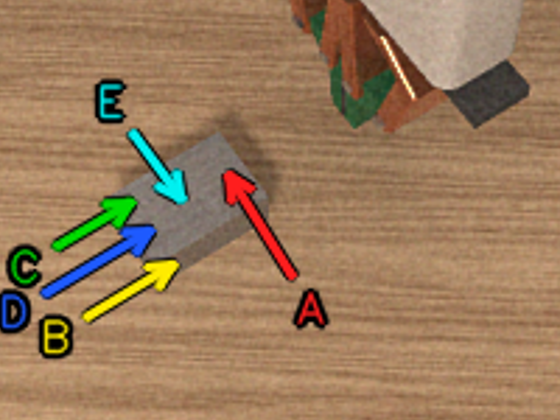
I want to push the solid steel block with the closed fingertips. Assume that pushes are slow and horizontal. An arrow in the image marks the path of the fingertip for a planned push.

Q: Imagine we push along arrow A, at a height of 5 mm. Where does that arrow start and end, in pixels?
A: From (292, 275) to (229, 175)

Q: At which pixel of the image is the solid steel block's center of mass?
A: (189, 208)

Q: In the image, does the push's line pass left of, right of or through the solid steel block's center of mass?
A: Right of it

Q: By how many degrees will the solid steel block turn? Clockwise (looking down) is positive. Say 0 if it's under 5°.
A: -47
